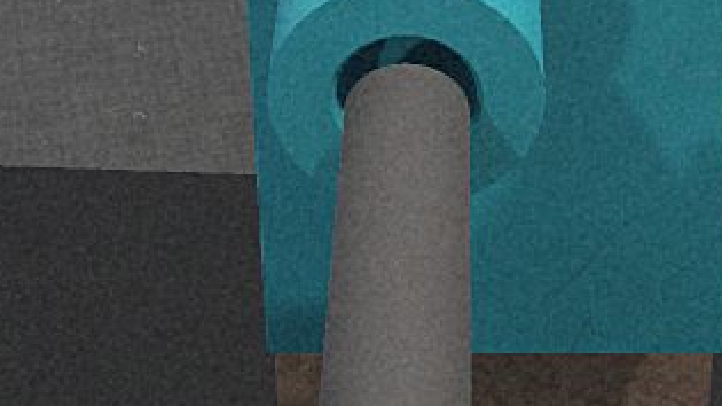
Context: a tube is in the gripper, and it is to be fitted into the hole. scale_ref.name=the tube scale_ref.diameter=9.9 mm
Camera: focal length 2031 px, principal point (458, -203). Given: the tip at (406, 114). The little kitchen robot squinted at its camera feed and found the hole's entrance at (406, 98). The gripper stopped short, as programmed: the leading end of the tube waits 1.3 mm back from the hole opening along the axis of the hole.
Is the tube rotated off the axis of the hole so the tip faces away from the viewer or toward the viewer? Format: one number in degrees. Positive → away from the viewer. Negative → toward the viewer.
0
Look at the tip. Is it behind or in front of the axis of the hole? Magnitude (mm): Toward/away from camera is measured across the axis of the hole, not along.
0.5 mm behind
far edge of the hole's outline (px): (404, 154)
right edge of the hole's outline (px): (476, 101)
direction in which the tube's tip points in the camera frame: [0.00, -0.48, 0.88]
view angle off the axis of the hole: 37°
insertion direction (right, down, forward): [0.00, -0.48, 0.88]
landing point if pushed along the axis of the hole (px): (407, 104)
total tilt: 0°
